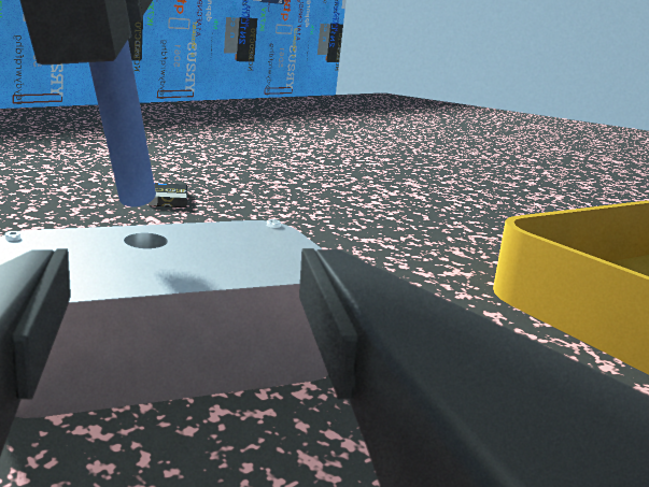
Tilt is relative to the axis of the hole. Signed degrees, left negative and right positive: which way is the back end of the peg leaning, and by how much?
-11.0°

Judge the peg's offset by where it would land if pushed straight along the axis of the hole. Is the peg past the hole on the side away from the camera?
No

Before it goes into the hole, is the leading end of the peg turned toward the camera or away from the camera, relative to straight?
away

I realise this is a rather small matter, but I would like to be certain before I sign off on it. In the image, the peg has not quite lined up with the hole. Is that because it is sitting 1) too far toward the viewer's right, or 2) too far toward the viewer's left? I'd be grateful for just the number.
2
